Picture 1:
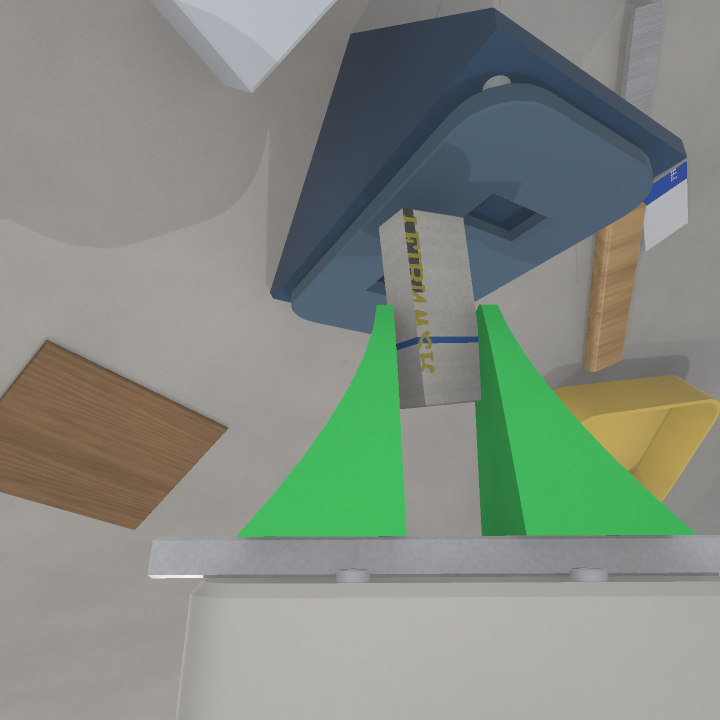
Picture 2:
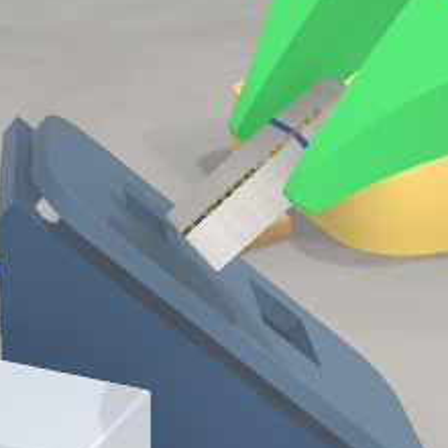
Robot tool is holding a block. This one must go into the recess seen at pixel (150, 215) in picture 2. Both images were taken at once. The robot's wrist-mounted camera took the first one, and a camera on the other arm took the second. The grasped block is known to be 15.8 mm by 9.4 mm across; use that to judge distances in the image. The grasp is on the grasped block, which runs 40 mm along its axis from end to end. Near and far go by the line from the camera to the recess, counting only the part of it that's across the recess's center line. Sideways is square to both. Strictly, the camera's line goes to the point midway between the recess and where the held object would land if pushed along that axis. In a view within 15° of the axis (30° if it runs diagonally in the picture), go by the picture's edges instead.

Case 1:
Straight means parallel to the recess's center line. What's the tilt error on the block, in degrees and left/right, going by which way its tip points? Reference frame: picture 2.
4.9° left
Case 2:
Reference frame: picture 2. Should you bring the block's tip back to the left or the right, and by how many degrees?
The right, 4.9°
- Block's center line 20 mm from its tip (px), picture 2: [269, 171]
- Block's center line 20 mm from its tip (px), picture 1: [431, 310]
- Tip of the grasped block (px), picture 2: [190, 243]
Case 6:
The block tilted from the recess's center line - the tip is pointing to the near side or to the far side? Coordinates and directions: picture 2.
Near side
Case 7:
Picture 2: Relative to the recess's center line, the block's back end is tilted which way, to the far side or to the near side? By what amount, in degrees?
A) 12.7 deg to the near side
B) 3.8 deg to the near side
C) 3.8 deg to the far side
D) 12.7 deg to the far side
D
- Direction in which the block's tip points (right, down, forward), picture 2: [-0.73, 0.68, 0.10]
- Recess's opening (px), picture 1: [503, 224]
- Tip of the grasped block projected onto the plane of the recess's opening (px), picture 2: [170, 265]
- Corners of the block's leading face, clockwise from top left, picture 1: [378, 226], [402, 206], [463, 216], [436, 233]
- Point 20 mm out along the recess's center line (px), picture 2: [217, 142]
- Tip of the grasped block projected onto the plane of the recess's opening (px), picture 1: [419, 199]
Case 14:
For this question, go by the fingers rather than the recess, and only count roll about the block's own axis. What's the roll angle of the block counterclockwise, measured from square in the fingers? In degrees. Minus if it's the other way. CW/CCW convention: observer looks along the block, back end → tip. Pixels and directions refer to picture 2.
-28.1
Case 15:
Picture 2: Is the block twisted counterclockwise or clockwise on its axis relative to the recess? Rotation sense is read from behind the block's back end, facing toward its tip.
Counterclockwise
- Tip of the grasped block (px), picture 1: [420, 221]
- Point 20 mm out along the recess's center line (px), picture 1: [513, 298]
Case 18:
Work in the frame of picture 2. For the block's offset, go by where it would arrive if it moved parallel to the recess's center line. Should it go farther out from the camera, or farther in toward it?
Farther out from the camera, 21.3 mm.
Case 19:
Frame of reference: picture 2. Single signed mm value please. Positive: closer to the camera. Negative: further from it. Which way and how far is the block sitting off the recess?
21.3
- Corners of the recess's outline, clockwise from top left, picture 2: [127, 184], [168, 217], [175, 247], [132, 213]
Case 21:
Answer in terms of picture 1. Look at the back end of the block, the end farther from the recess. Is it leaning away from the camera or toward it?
Away
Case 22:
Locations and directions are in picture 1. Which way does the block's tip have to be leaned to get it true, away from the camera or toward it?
Away
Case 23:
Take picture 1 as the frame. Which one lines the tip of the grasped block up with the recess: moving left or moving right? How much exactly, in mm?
Right, 18.2 mm
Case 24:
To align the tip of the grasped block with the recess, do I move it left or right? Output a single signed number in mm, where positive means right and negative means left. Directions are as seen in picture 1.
18.2
